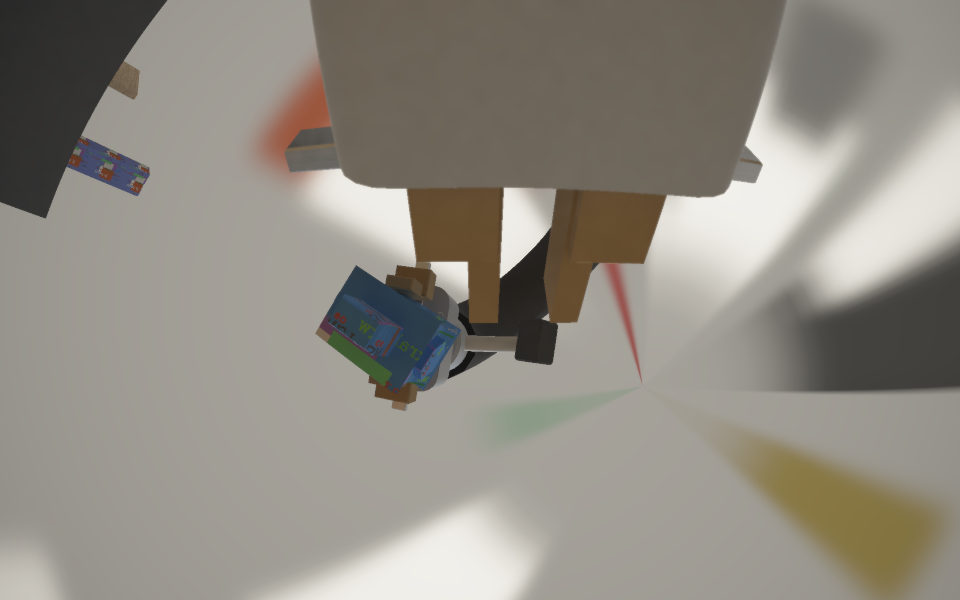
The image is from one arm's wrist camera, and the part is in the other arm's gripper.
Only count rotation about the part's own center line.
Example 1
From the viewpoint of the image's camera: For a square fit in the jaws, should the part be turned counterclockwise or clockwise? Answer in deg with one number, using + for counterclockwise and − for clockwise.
+23
